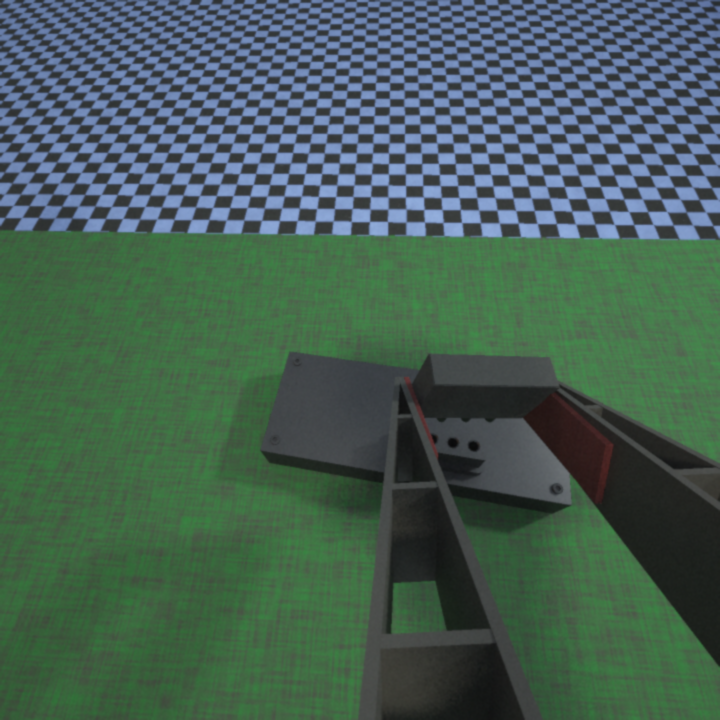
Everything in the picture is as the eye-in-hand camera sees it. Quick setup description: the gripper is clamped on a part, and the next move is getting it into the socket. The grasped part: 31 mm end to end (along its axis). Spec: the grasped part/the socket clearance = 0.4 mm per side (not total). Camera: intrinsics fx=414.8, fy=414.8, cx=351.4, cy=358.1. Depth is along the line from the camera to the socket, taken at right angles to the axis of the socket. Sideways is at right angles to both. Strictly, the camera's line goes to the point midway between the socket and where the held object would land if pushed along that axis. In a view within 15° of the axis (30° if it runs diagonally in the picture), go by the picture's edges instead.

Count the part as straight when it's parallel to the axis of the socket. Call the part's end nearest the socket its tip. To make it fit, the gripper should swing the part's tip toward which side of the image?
Right

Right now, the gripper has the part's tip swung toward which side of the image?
Left

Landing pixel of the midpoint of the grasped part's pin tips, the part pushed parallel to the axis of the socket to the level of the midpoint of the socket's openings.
(437, 449)

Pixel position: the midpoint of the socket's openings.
(442, 440)

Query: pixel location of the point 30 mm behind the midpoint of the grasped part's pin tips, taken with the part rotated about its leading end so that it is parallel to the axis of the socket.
(474, 374)

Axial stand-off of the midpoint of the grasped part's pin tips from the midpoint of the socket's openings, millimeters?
34 mm

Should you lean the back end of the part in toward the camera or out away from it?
toward

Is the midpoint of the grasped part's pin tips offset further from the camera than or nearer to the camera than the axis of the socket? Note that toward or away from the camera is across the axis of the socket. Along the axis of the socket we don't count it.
nearer

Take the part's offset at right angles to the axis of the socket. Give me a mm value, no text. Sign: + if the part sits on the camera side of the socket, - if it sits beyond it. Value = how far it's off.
4

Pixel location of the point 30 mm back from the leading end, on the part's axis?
(492, 372)

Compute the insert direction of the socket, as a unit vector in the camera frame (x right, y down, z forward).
[0.03, 0.49, 0.87]

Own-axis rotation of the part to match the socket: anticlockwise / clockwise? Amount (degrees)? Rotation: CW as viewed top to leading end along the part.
clockwise, 13.0°

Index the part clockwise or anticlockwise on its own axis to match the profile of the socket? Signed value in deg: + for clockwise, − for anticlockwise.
13.0

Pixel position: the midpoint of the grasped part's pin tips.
(453, 417)
